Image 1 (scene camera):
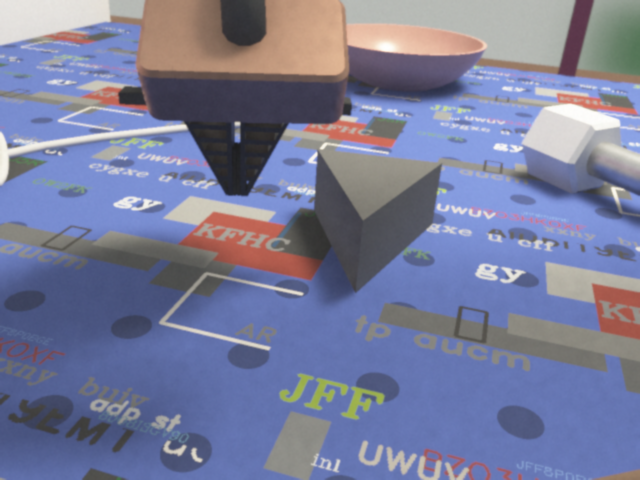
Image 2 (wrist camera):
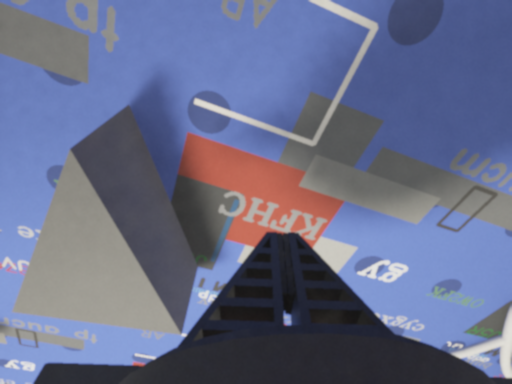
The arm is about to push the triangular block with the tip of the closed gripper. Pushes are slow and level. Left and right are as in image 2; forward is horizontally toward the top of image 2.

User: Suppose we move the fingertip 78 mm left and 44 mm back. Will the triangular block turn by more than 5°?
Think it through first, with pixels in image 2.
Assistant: The push goes from [281, 242] to [101, 311].
In image 2, it goes mostly left.
The center of mass is at [115, 246]. Projected to the push's height, it's at [98, 273].
The push's line passes below the center of mass.
Pushing left, below the center of mass, turns it clockwise.
Answer: Yes.

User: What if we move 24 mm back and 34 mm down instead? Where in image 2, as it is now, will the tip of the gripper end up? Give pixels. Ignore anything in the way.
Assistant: [274, 228]

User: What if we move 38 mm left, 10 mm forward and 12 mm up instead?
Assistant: [156, 246]

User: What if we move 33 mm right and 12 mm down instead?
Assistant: [365, 220]
